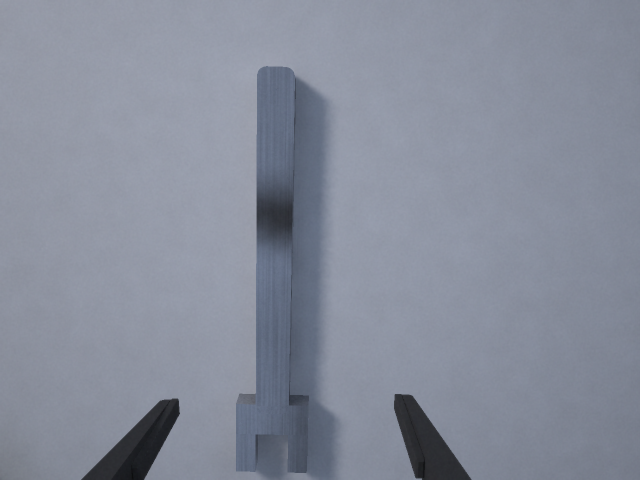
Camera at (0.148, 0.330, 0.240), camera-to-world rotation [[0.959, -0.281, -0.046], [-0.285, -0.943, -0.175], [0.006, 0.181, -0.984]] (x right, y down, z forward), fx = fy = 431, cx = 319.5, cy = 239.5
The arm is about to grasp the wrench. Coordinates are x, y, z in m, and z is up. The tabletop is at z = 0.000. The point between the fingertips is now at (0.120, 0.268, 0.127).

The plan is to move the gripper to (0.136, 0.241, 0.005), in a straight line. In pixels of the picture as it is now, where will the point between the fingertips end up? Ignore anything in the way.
(342, 319)

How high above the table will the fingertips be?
0.005 m

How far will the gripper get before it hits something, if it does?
About 0.120 m

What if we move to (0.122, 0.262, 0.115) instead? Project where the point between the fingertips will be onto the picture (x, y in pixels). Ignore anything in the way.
(301, 394)

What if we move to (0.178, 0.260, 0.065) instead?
(433, 301)

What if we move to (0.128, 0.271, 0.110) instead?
(311, 358)

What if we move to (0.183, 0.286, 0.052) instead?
(421, 236)
